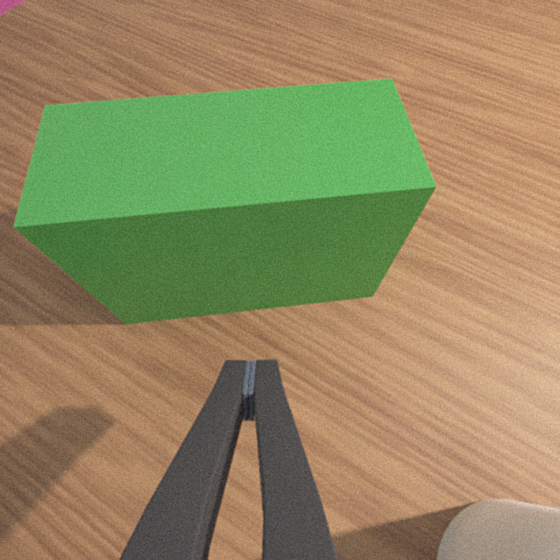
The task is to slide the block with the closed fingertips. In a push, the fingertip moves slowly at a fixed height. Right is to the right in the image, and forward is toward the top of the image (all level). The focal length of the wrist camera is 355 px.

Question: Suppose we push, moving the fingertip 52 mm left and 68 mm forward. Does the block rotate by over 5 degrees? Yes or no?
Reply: Yes

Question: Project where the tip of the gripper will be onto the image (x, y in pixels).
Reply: [145, 224]

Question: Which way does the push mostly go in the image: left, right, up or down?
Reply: up
